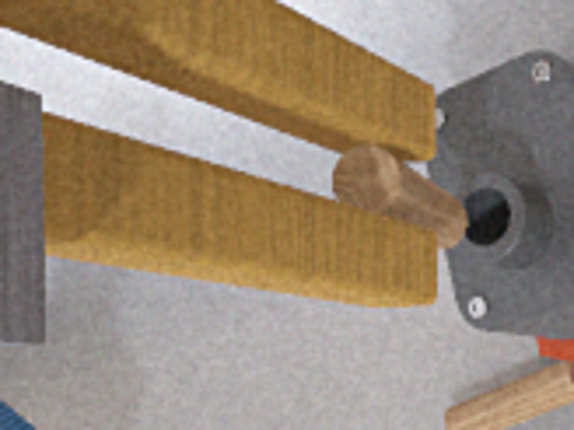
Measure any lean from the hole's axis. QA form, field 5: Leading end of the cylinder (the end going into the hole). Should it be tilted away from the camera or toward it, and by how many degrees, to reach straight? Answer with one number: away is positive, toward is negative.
-19°

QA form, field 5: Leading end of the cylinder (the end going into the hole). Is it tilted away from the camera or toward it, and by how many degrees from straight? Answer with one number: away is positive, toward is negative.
19°

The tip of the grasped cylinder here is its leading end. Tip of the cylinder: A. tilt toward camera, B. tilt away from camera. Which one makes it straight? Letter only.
A

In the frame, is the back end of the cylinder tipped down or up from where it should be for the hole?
up

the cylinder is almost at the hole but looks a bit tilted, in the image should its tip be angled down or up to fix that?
its tip should be angled up.

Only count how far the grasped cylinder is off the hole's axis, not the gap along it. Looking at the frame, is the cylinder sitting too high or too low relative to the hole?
Too low

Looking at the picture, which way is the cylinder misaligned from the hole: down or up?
Down

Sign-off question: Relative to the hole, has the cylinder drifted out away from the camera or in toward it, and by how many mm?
Out away from the camera, 2.5 mm

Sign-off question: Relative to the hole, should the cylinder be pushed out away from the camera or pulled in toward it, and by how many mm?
In toward the camera, 2.5 mm

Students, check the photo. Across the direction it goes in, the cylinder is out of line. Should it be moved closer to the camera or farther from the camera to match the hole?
Closer
